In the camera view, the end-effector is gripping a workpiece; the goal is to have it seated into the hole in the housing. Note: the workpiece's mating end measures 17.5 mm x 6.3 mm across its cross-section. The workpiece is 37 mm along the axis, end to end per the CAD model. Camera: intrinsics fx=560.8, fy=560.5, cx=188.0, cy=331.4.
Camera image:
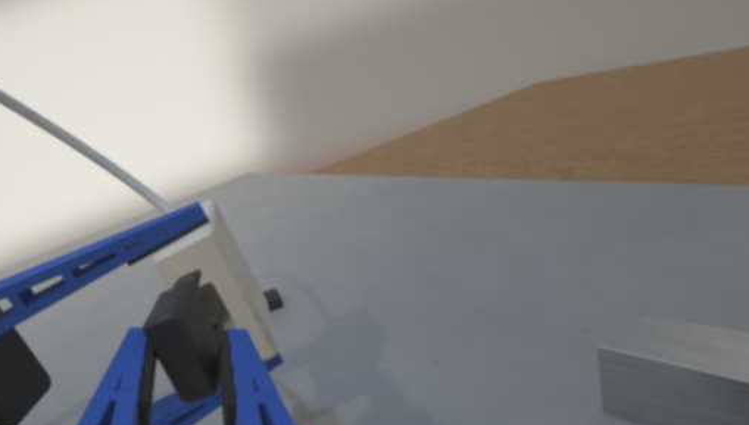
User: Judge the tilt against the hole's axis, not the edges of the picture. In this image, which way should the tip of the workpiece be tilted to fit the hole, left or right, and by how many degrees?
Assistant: Left, 6 degrees

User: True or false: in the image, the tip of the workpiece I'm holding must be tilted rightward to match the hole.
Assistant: False

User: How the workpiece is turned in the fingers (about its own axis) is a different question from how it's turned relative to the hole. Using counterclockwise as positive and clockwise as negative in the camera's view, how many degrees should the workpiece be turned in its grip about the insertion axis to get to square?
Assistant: -27°

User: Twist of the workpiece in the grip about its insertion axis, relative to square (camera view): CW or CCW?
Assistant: CCW

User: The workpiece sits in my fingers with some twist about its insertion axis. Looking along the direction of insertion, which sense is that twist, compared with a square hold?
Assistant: Counterclockwise

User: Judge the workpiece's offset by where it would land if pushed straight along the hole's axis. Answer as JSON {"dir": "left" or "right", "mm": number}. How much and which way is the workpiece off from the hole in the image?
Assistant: {"dir": "left", "mm": 4.0}

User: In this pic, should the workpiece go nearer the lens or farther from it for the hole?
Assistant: Farther
